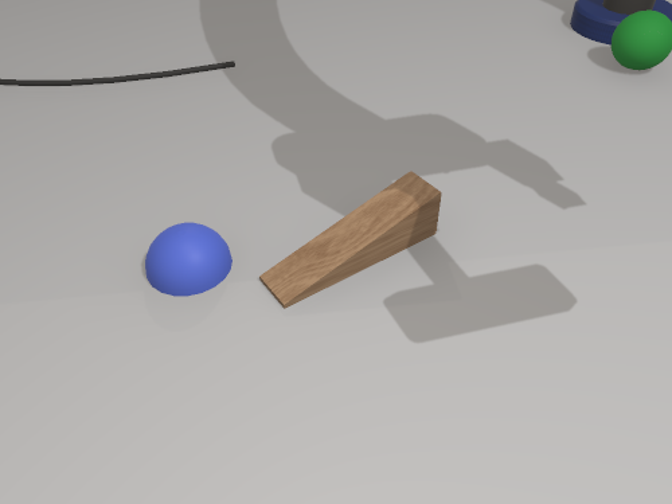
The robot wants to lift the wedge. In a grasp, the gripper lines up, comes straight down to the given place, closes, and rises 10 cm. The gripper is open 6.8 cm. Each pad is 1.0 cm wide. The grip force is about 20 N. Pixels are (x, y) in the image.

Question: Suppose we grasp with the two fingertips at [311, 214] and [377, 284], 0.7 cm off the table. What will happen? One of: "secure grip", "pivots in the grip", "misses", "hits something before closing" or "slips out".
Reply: secure grip
